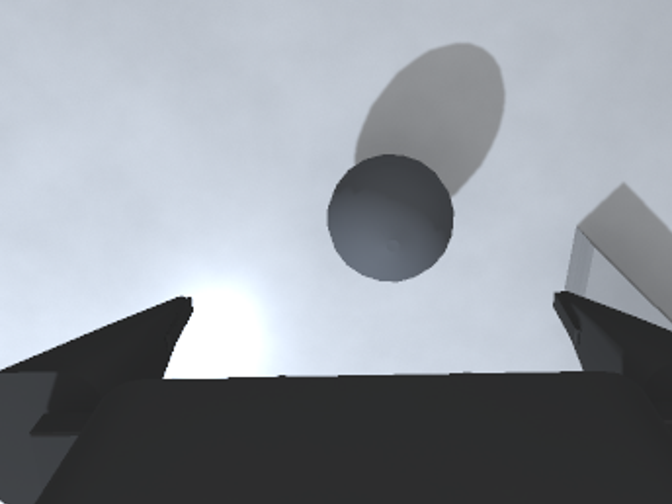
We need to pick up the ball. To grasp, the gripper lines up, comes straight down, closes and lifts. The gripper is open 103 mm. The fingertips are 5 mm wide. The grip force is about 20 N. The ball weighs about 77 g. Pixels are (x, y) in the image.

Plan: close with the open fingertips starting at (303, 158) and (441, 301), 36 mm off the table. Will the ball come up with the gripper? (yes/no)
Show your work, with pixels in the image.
Way in: clear.
The fingers overlap it by 26 mm from their tips.
Width at the pads: 59 mm
Once gripped, the pads press on it about 15° from head-on.
Weight: about 77 g
Center of mass: (390, 217), 10 mm horizontally from the middle of where it's gripped
The pads can hold that.
Answer: yes
